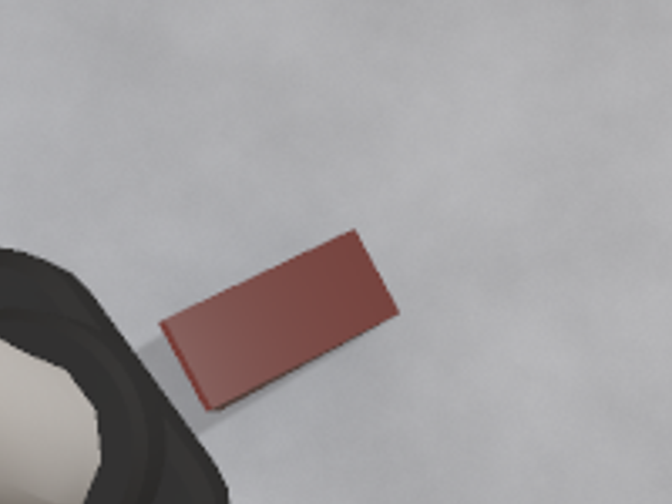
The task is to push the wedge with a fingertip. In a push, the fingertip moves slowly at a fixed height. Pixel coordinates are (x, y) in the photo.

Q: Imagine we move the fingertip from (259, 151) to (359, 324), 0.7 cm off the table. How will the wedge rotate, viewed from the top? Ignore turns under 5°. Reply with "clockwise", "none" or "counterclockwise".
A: clockwise
